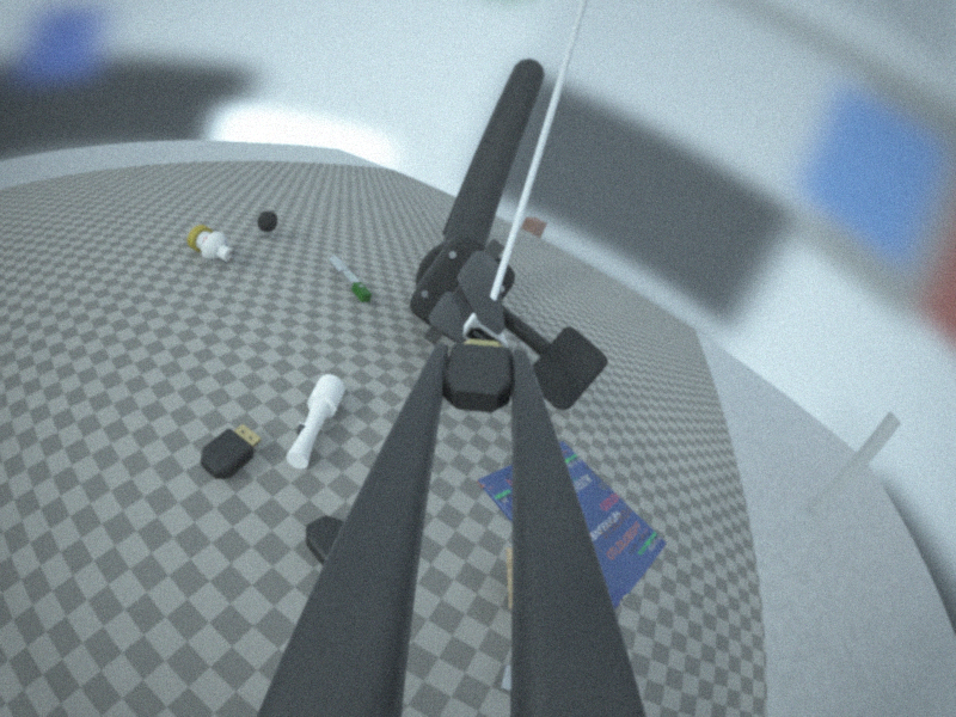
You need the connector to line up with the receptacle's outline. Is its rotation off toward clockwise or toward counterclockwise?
It's off toward counterclockwise.
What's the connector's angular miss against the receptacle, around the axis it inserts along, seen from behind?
32 degrees counterclockwise
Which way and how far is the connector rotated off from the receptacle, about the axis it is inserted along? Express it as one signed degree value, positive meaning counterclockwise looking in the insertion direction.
+32°
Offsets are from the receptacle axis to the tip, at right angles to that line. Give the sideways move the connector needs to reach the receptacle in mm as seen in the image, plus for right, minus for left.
+1.2 mm
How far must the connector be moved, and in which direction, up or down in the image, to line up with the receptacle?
1.0 mm down
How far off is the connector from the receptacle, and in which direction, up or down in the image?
1.0 mm up
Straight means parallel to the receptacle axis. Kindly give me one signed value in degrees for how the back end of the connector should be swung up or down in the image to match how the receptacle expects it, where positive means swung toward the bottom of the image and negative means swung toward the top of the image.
-15°
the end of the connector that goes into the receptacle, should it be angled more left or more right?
left
